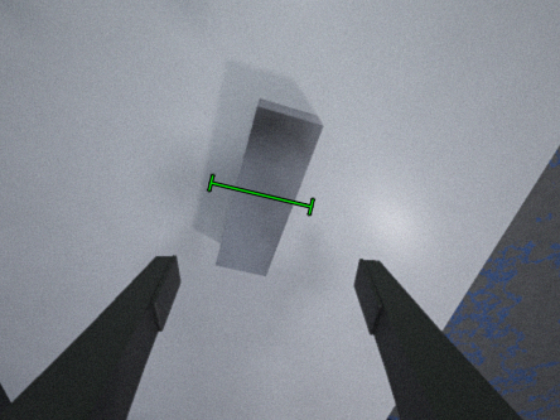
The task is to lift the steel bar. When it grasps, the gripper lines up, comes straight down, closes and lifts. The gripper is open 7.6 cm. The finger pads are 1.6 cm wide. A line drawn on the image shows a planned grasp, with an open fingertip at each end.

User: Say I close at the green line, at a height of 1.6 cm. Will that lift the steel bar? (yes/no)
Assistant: yes
